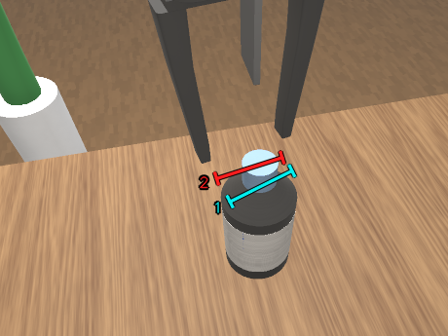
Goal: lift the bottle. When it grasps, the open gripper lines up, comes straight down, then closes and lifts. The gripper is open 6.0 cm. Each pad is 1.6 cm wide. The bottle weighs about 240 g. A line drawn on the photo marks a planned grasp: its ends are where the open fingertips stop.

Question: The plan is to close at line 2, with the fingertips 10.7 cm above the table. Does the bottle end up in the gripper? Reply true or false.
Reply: false
